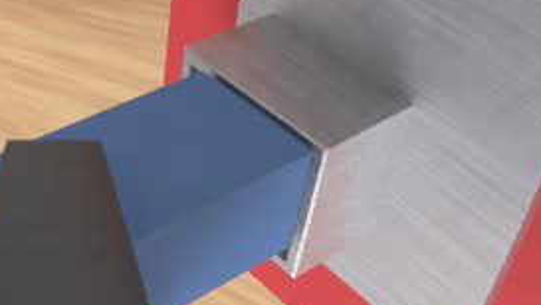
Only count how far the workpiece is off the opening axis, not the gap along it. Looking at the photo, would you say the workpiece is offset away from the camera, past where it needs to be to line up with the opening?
No
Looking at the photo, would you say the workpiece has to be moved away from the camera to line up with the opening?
Yes
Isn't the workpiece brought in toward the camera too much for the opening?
Yes
